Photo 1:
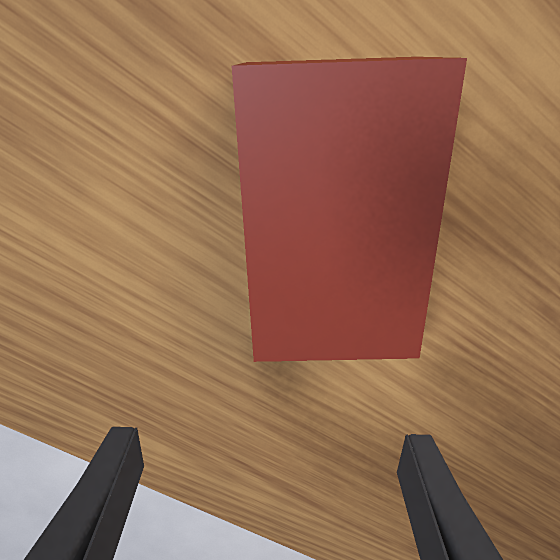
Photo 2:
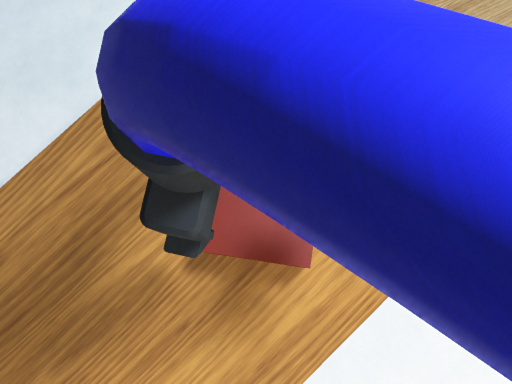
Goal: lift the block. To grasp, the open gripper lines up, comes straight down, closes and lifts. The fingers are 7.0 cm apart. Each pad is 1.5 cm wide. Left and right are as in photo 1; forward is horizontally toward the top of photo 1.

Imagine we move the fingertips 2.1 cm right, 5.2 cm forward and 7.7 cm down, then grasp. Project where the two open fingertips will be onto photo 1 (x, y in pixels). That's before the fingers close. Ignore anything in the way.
[238, 179] and [425, 184]

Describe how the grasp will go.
It's held firmly, and lifts cleanly.

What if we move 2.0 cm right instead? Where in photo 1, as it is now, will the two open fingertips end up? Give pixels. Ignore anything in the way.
[214, 447] and [474, 454]

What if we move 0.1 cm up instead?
[139, 451] and [402, 458]

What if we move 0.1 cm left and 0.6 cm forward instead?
[133, 431] and [399, 438]
